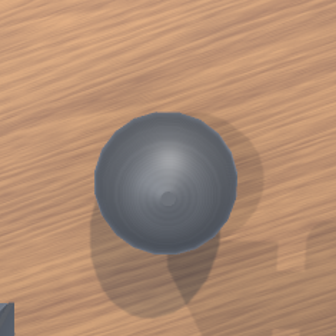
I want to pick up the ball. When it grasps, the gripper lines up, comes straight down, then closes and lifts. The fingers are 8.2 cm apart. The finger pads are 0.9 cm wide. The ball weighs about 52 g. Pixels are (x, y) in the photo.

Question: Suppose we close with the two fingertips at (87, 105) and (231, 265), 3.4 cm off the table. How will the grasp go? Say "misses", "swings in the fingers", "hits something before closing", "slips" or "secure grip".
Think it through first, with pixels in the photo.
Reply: Way in: clear.
The fingers overlap it by 2.1 cm from their tips.
Width at the pads: 5.2 cm
Once gripped, the pads press on it about 10° from head-on.
Weight: about 52 g
Center of mass: (165, 182), 0.1 cm horizontally from the middle of where it's gripped
The pads can hold that.
Answer: secure grip
